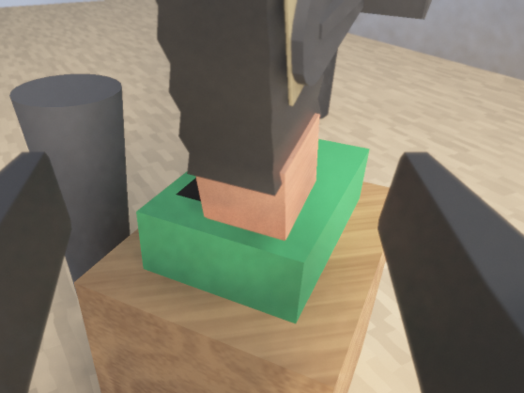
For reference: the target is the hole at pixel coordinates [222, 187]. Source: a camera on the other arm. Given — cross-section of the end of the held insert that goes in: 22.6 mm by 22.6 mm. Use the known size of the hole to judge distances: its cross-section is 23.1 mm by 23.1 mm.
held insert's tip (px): (261, 201)
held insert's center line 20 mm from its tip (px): (257, 140)
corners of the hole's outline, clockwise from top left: (175, 194), (209, 166), (267, 180), (238, 212)
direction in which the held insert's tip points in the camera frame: [0.11, 0.67, 0.73]
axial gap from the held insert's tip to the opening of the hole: 12.6 mm
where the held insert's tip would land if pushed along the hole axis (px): (259, 239)
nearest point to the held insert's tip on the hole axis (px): (222, 153)

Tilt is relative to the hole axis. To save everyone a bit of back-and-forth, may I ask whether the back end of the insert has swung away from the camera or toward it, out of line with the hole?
Toward

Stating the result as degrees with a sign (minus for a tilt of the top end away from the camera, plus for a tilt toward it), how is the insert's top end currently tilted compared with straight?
+13°

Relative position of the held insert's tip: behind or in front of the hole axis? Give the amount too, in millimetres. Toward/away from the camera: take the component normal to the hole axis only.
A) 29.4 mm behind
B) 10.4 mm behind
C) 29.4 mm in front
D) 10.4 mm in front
C

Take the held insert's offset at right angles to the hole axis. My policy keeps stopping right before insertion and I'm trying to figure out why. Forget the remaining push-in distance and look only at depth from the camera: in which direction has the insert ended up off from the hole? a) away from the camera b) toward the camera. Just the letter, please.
b

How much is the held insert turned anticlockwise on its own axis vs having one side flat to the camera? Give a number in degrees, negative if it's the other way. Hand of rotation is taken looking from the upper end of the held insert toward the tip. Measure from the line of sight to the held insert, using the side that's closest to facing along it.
-26

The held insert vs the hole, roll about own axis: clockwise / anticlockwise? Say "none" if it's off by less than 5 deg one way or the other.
none

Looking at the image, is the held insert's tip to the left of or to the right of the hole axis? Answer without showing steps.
right

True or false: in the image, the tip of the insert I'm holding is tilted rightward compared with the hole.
True

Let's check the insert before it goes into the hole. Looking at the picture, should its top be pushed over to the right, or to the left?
Right
